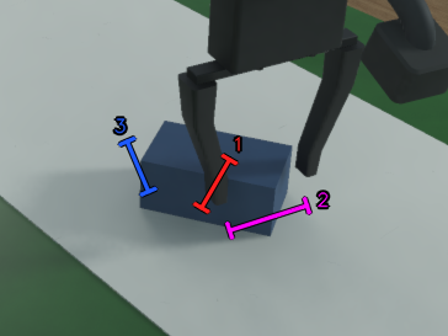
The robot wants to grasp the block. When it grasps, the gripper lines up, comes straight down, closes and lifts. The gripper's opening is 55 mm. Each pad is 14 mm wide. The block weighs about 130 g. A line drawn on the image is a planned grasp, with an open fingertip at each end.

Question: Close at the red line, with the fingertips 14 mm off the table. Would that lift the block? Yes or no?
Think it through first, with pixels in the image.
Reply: Open fingertips: (201, 207) and (229, 159)
Way in: clear.
The fingers overlap it by 22 mm from their tips.
Width at the pads: 47 mm
Once gripped, the pads press on it head-on.
Weight: about 130 g
Center of mass: (215, 176), 1 mm horizontally from the middle of where it's gripped
The pads can hold that.
Answer: Yes
